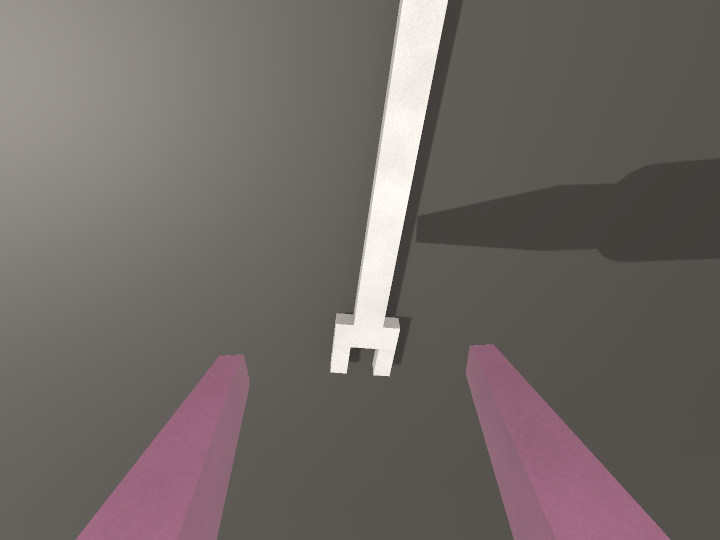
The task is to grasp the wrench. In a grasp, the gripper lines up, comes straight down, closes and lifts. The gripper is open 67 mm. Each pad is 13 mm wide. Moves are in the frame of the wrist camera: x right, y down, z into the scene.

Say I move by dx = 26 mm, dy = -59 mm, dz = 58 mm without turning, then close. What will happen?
It's held firmly, and lifts cleanly.
